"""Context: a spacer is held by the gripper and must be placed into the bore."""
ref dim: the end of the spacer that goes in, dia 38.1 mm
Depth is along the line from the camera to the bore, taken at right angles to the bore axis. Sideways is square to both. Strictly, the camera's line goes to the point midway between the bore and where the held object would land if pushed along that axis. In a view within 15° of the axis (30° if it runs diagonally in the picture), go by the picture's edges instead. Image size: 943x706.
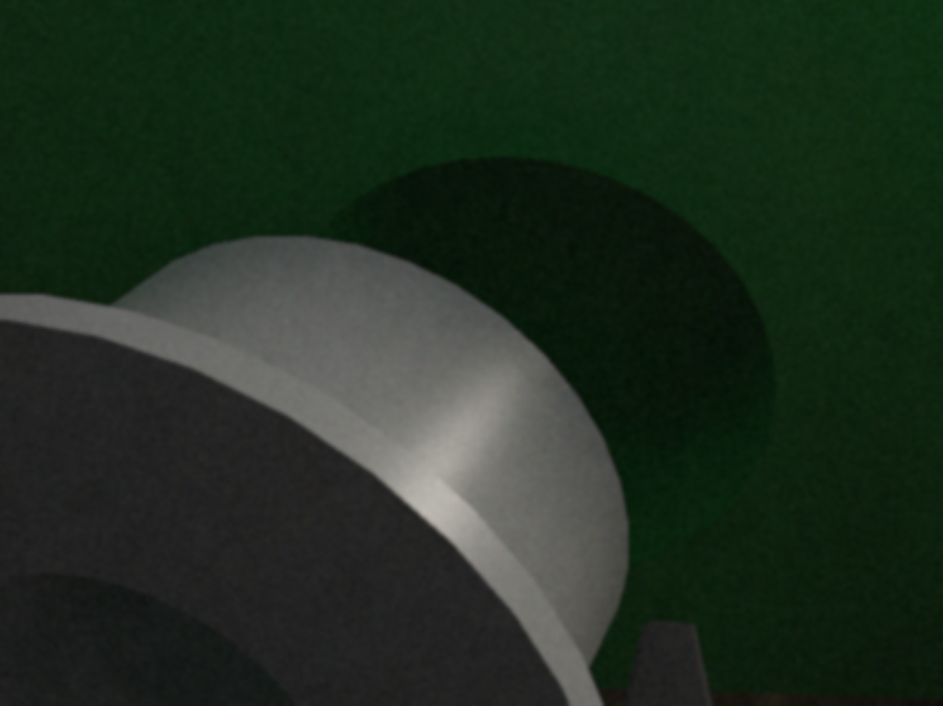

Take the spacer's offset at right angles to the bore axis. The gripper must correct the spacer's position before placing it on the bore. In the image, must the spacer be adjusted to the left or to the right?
To the right
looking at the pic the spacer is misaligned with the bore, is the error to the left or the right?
to the left
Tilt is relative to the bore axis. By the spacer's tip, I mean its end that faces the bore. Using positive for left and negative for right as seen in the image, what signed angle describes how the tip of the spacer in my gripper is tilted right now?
-8°
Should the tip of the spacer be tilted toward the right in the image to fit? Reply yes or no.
no
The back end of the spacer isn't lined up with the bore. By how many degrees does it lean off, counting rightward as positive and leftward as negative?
-8°
